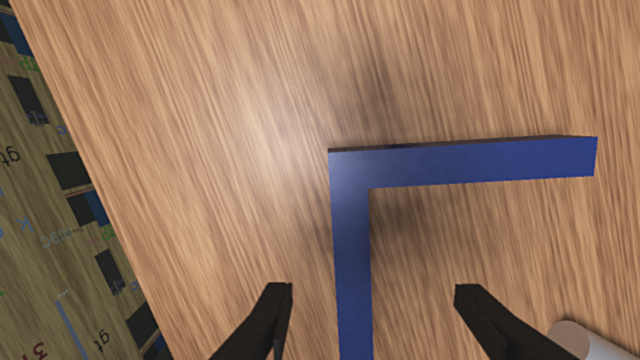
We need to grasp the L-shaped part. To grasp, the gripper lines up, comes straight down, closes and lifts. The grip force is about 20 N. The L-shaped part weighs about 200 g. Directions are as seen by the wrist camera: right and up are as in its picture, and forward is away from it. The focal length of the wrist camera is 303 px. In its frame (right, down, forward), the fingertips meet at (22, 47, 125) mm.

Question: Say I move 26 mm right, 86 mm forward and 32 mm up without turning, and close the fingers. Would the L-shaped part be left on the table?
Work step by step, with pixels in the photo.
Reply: Open fingertips: (341, 201) and (436, 201)
Their height above the table: 9 mm
Way in: a finger hits the L-shaped part at (340, 218).
Answer: Yes

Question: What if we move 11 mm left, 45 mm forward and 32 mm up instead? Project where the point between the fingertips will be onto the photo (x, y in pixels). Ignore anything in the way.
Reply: (339, 206)

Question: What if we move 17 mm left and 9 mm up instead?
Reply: (331, 271)

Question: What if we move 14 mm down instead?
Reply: (372, 326)

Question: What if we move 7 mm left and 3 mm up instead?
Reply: (356, 286)

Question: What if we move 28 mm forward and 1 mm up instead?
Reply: (363, 271)

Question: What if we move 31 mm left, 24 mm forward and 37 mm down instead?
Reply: (300, 352)
